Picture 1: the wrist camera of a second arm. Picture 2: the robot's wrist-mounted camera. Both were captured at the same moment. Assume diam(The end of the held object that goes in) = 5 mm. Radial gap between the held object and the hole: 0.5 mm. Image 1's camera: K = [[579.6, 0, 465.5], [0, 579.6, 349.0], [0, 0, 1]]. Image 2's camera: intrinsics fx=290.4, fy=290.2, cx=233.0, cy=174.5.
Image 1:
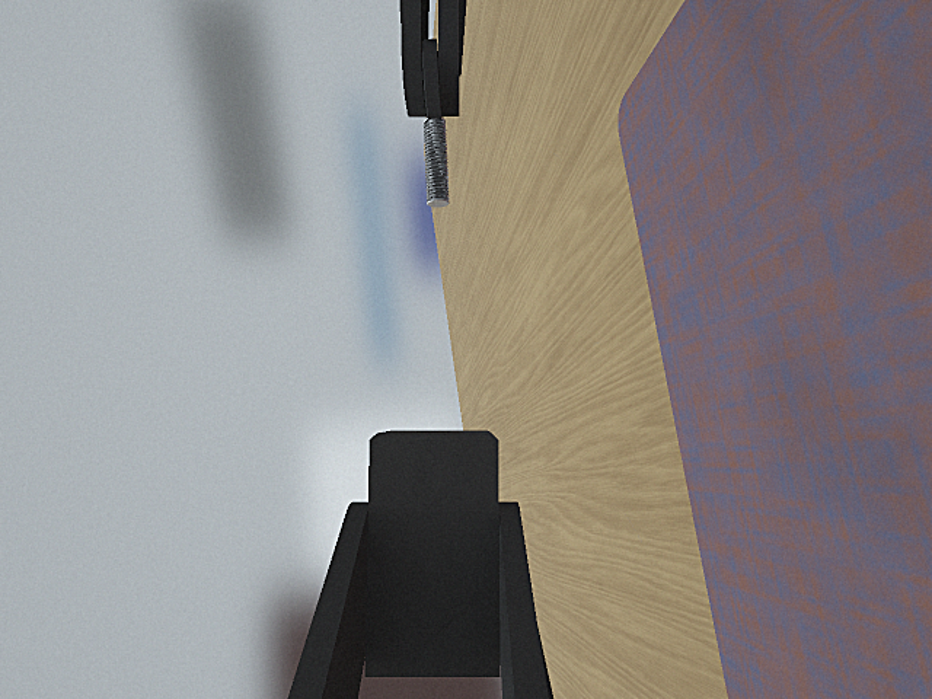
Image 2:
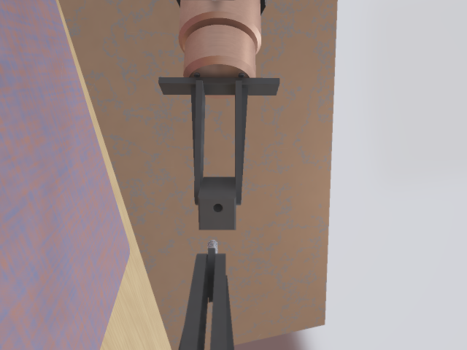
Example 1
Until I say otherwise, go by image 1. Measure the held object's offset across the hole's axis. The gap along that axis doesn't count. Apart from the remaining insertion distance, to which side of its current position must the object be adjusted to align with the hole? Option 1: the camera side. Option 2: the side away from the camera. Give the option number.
2
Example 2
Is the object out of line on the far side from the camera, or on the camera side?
On the camera side, 1.7 mm.
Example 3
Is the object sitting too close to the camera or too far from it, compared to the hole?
Too close
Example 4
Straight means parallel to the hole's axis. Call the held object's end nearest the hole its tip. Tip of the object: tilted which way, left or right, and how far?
3° to the right
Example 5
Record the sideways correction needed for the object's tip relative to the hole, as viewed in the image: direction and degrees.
Left, 3°
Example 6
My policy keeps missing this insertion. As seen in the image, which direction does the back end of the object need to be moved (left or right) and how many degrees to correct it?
Right, 3 degrees
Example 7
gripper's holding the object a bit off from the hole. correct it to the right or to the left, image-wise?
to the left
